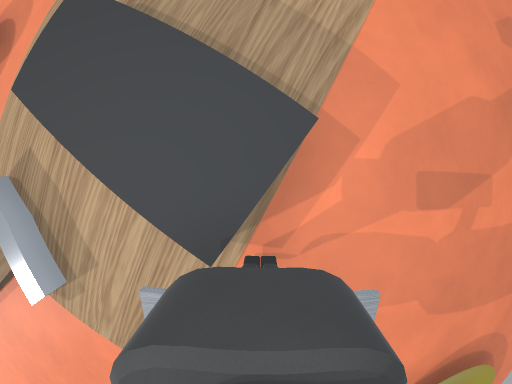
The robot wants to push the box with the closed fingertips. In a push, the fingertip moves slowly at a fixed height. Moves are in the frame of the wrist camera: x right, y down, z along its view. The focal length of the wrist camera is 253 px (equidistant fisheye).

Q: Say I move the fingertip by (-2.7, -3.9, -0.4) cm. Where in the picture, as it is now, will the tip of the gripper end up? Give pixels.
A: (216, 203)

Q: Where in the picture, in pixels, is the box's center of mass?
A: (133, 98)

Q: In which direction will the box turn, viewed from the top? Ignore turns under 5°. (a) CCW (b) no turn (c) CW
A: b

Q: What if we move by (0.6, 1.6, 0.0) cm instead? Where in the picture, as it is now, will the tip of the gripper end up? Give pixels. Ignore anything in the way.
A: (269, 286)

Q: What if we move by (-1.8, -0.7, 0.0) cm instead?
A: (231, 253)

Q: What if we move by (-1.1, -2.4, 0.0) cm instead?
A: (243, 226)
